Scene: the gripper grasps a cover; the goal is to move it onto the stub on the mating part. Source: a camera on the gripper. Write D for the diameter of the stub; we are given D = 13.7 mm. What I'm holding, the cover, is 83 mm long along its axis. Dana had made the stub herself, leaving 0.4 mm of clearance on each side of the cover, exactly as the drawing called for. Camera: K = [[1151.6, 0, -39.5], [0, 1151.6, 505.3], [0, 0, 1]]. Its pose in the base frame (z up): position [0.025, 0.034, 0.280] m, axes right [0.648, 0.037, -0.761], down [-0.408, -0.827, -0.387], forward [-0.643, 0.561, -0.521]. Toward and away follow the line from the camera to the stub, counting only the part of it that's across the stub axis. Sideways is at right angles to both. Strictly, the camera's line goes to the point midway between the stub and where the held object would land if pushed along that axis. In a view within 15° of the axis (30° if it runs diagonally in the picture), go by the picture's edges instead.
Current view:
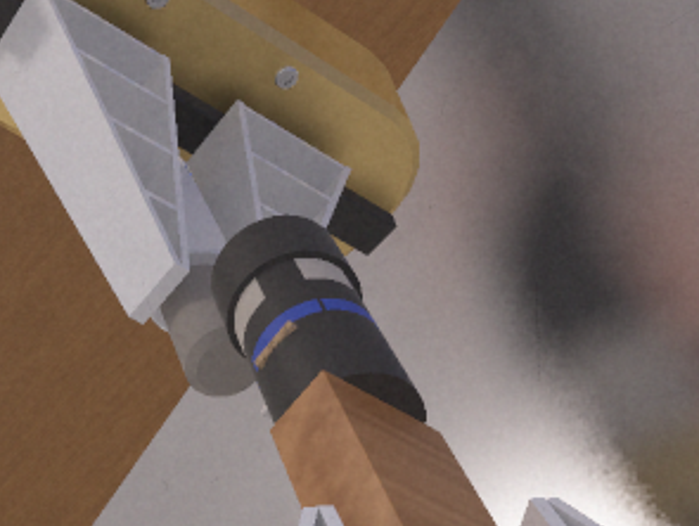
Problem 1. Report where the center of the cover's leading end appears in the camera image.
(274, 273)
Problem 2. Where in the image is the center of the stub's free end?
(228, 367)
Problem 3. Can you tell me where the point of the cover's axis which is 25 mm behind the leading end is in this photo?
(318, 358)
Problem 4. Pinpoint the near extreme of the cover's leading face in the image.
(250, 223)
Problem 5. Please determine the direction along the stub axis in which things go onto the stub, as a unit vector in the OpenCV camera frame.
[-0.05, -0.62, 0.78]
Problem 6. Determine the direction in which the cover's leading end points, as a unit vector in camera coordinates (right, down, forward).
[-0.03, -0.62, 0.78]
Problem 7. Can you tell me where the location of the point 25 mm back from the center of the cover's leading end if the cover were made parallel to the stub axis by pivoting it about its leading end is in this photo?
(322, 357)
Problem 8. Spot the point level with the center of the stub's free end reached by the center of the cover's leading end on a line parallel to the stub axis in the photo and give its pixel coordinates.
(272, 270)
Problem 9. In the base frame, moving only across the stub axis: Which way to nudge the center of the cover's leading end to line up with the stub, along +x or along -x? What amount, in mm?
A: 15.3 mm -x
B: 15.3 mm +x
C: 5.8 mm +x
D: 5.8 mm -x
A
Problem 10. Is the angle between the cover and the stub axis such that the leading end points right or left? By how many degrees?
1° right
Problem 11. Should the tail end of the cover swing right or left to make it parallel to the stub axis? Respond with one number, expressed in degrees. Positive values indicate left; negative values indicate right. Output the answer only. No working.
-1
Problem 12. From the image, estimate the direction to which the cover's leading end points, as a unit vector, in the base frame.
[-0.26, 0.95, -0.14]
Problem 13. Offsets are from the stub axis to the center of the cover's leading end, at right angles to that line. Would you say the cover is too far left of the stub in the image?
No
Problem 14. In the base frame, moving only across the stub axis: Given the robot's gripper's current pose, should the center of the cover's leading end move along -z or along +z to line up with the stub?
-z
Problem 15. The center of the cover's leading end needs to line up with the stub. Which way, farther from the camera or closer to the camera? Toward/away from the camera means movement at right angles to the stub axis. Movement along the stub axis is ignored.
Farther
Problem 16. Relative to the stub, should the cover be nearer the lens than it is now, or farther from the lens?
Farther
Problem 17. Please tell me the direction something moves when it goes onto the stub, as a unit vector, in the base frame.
[-0.28, 0.95, -0.13]
